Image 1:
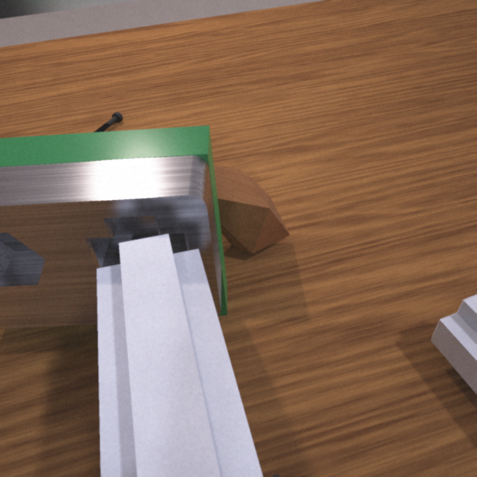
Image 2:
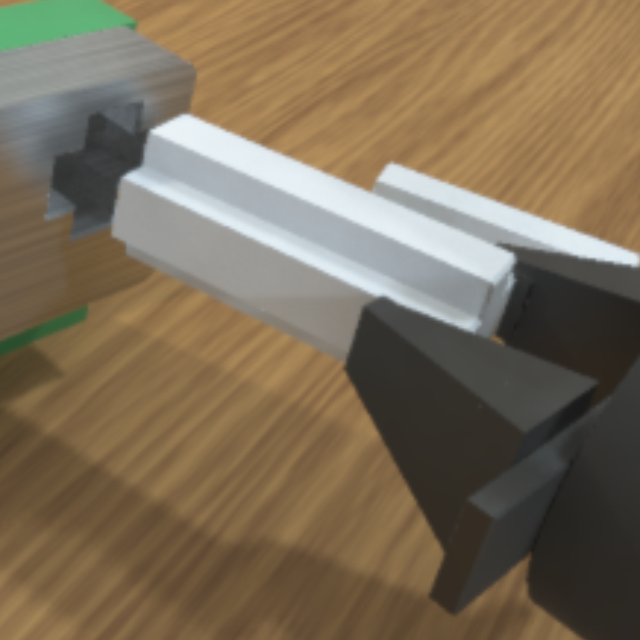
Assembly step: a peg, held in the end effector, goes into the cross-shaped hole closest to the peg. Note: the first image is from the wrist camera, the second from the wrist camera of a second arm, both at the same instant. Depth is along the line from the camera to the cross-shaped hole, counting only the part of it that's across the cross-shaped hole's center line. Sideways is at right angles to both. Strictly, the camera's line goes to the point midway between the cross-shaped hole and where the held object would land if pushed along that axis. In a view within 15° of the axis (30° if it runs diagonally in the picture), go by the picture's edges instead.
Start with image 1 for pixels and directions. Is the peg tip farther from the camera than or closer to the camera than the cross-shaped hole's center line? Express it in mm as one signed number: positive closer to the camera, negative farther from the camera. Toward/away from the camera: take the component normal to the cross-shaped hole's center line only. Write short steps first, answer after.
Image 1: tip at (152, 272), cross-shaped hole at (140, 253)
Image 2: tip at (152, 182), cross-shaped hole at (106, 171)
Let g be the gap along the axis, d the offset away from image 1's camera, and s the offset to the right in image 1
s ≈ 5.4 mm
In image 1 it looks 6.1 mm out along the axis: 0.73 g + 0.69 d - 0.02 s = 6.1
In image 2 it looks -4.4 mm across the axis (down is positive): 0.94 d - 0.34 s = -4.4
Solving: g = 11.1 mm, d = -2.7 mm
=> 2.7
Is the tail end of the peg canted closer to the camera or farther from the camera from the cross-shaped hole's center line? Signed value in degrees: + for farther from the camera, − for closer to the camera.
-5
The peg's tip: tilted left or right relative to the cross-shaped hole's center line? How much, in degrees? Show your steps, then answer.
Tip at (152, 272)
50 mm back along its center line: (171, 397)
If it were straight, that would be at (130, 405)
The difference has a component of 38.7 px right
At about 3.58 px/mm, that's 38.7 / 3.58 = 10.8 mm
Its tail end leans asin(10.8 / 50) = 12° that way, so its tip points left
=> 12 deg left
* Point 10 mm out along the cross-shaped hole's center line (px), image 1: (136, 272)
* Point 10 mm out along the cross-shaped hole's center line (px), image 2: (132, 189)
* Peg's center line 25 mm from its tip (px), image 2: (235, 221)
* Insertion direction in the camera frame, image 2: [-0.67, -0.46, 0.58]
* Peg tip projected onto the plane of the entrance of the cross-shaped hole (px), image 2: (124, 163)
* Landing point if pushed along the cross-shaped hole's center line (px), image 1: (155, 251)
